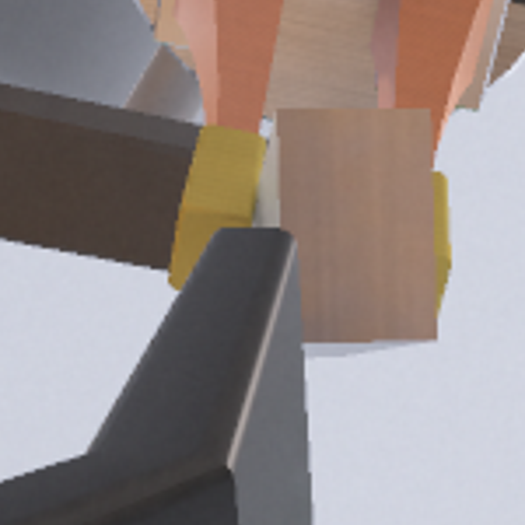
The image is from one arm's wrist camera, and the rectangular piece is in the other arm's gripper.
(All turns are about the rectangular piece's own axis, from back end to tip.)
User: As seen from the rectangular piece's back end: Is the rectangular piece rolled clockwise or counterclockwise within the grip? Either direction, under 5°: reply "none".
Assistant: clockwise

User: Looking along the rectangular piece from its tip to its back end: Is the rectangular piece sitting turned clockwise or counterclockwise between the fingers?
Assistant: counterclockwise
